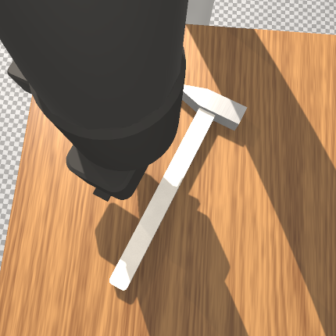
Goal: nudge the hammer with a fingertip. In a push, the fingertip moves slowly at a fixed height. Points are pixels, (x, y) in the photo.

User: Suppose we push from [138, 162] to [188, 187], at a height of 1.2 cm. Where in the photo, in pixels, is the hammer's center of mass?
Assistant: [206, 118]

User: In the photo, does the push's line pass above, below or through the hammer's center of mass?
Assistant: Below it

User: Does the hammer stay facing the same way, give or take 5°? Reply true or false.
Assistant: false
